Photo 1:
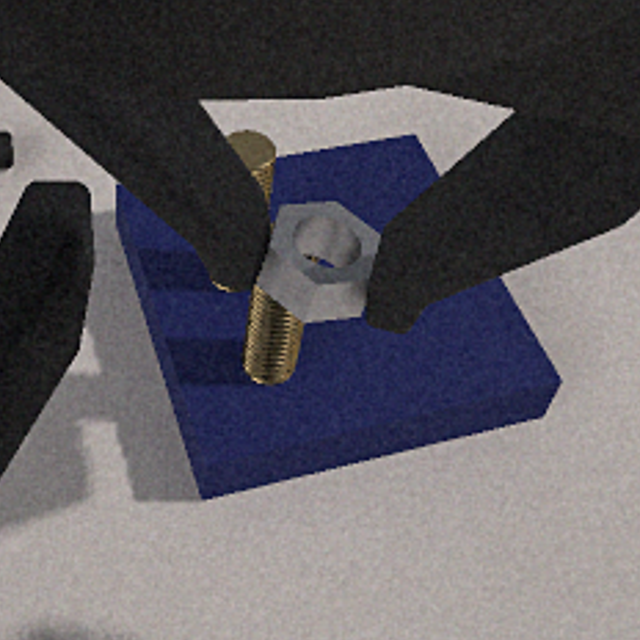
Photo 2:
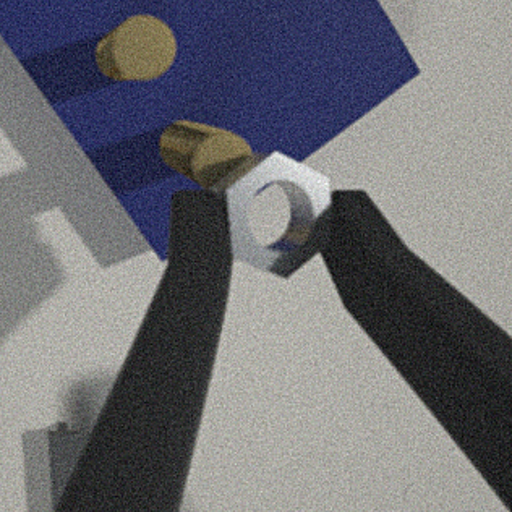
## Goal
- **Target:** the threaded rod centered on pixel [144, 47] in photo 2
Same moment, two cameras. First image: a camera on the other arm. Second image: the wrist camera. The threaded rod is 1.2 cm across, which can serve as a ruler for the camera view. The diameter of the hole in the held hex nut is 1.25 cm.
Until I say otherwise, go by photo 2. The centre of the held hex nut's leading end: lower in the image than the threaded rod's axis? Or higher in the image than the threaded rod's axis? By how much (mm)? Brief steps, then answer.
Leading end at [259, 212], threaded rod at [144, 47]
Gap along the axis ≈ 1.7 mm
Pushed straight on, it lands at [257, 211]
Its miss has a component of 164.2 px toward the bottom of the picture
Scale that way ≈ 5.5 px/mm
Offset = 164.2 / 5.5 = 29.9 mm
Answer: 29.9 mm lower
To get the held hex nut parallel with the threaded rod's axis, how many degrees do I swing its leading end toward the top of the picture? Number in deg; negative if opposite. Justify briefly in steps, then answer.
Leading end at [259, 212]
10 mm back along its center line: [281, 216]
If it were straight, that would be at [275, 222]
The difference has a component of 6.2 px toward the top of the picture
At about 5.74 px/mm, that's 6.2 / 5.74 = 1.1 mm
Its rear end leans asin(1.1 / 10) = 6° that way, so its leading end points toward the bottom of the picture
Answer: 6
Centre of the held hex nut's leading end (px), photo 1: [312, 280]
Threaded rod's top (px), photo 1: [248, 148]
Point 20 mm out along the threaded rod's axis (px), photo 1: [257, 73]
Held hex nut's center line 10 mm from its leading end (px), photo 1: [327, 242]
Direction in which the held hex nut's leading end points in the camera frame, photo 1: [-0.20, 0.72, 0.66]
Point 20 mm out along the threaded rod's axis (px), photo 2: [161, 41]
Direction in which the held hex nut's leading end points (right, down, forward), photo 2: [-0.15, -0.03, 0.99]
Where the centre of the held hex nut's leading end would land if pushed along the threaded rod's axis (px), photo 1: [311, 286]
